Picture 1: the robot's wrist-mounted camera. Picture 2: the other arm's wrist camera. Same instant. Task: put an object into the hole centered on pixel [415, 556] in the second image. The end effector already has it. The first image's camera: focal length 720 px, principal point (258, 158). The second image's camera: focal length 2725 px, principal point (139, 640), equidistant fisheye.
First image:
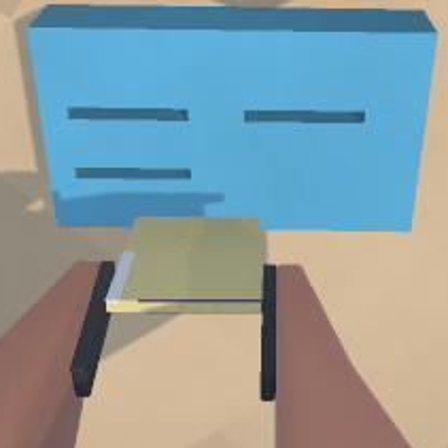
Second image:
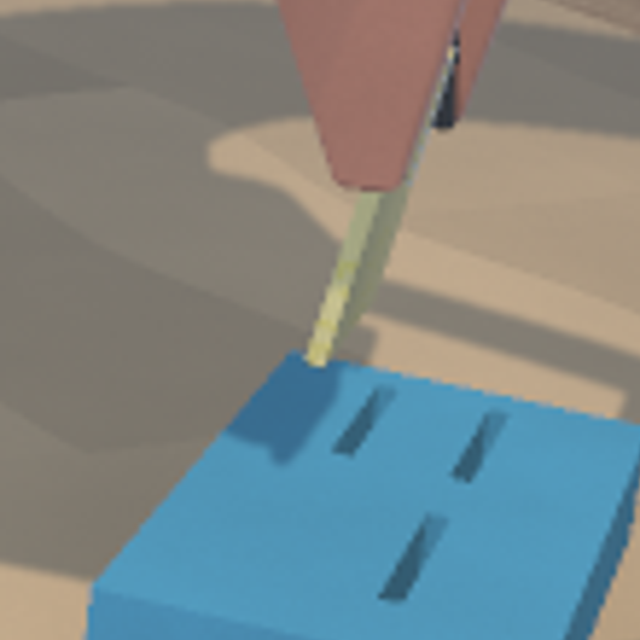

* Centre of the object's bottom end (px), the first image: (198, 221)
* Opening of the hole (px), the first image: (304, 116)
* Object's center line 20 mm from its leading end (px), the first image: (190, 270)
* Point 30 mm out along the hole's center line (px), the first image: (312, 194)
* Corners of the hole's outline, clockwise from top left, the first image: (243, 109), (365, 111), (364, 123), (243, 121)
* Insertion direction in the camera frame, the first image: [0.01, -0.48, 0.87]
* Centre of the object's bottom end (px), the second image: (340, 331)
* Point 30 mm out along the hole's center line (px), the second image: (457, 288)
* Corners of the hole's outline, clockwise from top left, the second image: (427, 512), (451, 518), (402, 604), (377, 598)
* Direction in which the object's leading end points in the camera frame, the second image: [-0.26, 0.83, 0.49]
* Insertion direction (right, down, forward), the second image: [-0.10, 0.89, 0.44]
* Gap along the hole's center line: 15 mm
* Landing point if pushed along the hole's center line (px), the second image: (322, 459)
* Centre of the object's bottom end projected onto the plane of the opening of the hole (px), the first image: (204, 180)
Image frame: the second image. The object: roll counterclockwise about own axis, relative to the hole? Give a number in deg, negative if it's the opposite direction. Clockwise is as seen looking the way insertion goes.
0
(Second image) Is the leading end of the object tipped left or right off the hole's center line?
Left
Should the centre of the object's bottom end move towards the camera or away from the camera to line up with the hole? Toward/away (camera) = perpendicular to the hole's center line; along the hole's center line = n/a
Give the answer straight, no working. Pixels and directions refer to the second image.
Towards
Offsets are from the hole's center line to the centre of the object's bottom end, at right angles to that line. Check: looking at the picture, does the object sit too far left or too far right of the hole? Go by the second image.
Too far left
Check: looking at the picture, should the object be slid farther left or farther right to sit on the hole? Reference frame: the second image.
Farther right
